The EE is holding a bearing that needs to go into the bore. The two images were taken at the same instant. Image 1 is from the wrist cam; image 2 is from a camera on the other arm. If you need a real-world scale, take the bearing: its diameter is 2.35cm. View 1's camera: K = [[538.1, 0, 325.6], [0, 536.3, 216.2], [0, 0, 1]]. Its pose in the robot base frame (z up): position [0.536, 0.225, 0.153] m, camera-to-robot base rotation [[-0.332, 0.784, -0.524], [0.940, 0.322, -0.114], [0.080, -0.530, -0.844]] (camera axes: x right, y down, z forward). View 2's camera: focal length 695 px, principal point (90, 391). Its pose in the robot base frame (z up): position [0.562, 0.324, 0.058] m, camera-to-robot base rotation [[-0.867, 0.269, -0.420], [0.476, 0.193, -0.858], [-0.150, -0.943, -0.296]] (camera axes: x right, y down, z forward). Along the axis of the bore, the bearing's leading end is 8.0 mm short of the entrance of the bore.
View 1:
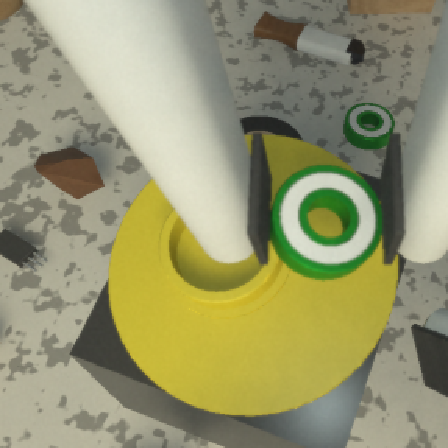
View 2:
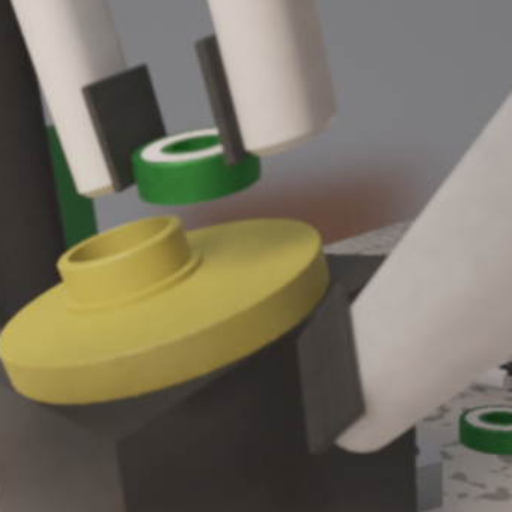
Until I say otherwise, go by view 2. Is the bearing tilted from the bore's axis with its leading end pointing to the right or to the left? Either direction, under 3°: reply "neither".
left

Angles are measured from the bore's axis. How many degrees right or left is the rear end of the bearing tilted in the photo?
8.5° right.

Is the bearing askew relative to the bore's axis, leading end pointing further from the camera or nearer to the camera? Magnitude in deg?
7.2° further

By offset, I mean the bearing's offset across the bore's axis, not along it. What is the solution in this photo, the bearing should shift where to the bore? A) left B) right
A

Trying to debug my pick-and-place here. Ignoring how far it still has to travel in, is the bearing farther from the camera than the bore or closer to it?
Closer

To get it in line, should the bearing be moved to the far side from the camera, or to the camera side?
To the far side from the camera, 14.0 mm.
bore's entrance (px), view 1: (220, 241)
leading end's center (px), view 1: (322, 227)
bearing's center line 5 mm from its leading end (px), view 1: (326, 220)
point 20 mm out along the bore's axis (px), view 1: (201, 211)
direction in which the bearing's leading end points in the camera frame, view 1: [-0.19, 0.32, 0.93]
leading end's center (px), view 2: (198, 183)
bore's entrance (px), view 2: (117, 240)
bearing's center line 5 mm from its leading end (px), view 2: (195, 157)
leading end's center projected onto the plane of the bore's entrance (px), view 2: (210, 222)
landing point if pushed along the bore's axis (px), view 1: (322, 238)
